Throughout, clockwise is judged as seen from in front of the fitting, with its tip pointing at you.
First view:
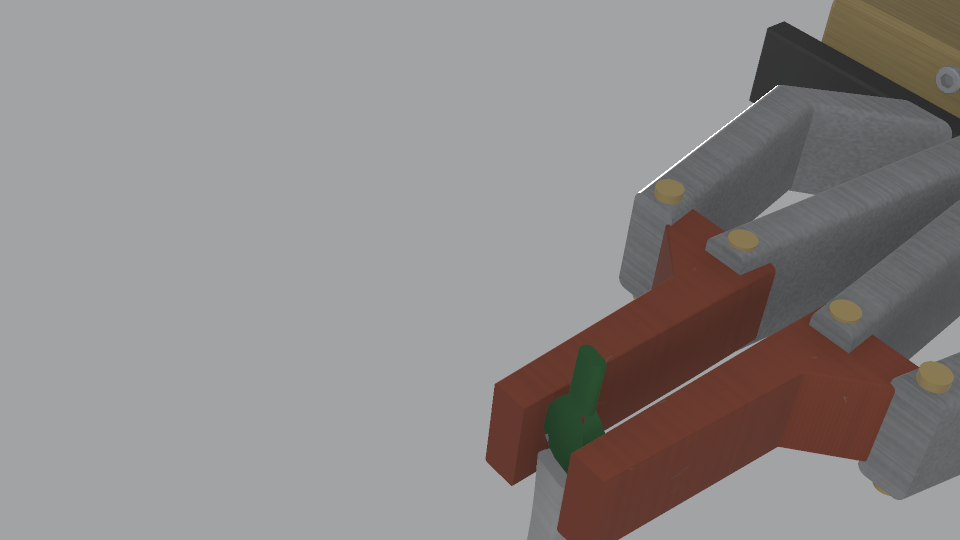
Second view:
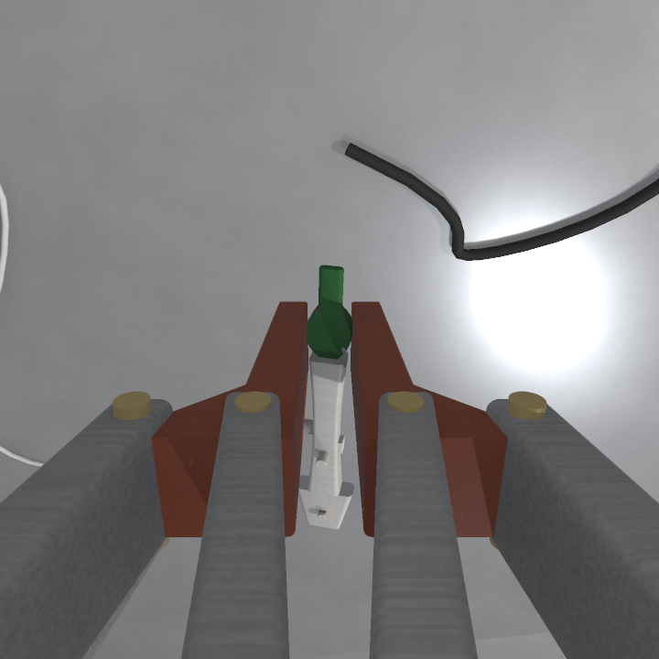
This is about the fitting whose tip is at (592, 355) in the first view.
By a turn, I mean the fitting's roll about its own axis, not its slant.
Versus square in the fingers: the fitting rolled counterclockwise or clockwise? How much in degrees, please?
12° clockwise

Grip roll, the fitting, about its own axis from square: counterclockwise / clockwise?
Clockwise
